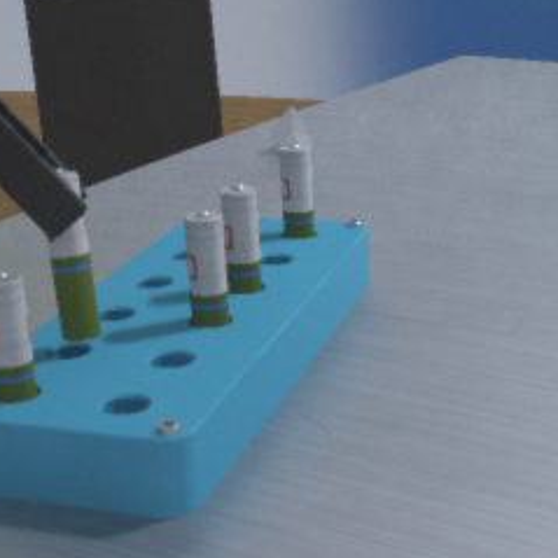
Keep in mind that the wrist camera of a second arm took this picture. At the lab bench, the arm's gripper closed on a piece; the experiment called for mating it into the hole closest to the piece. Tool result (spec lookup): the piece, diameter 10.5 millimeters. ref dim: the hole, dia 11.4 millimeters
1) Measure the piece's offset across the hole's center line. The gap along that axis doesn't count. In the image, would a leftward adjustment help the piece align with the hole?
Yes
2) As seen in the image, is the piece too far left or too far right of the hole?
Too far right
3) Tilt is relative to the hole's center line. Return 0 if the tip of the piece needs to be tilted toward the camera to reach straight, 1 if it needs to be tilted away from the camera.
1
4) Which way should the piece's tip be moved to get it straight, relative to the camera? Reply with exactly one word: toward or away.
away
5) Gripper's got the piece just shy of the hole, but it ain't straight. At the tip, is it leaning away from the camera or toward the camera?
Toward
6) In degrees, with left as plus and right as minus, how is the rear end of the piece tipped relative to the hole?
+2°
